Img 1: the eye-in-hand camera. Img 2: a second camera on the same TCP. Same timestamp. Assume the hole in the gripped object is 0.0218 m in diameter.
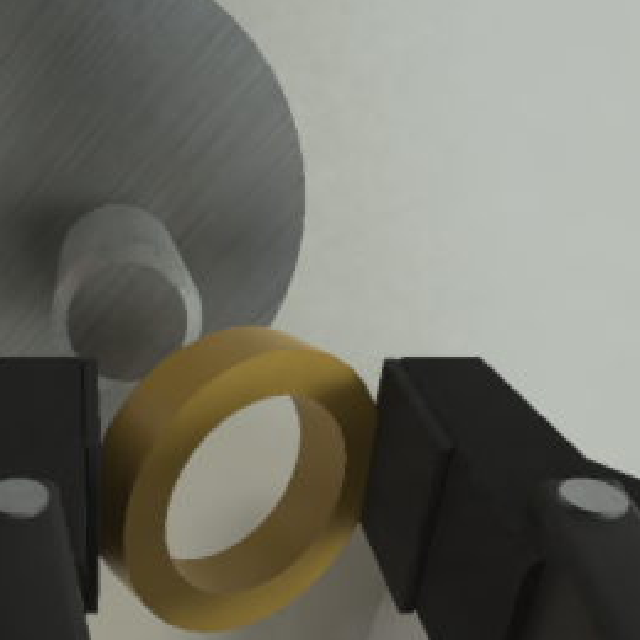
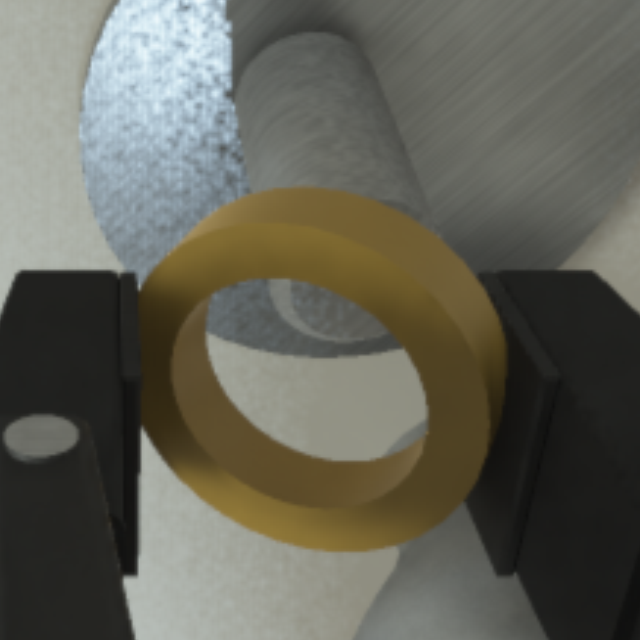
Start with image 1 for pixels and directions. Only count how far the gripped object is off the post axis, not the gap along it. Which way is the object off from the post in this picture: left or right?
right
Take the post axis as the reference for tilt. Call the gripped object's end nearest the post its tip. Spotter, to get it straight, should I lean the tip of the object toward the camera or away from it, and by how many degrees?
Away from the camera, 14.1°
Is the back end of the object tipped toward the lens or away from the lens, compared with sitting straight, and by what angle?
Away from the lens, 14.1°
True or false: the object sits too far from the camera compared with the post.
True
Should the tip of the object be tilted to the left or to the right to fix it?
The tip should be tilted to the right.
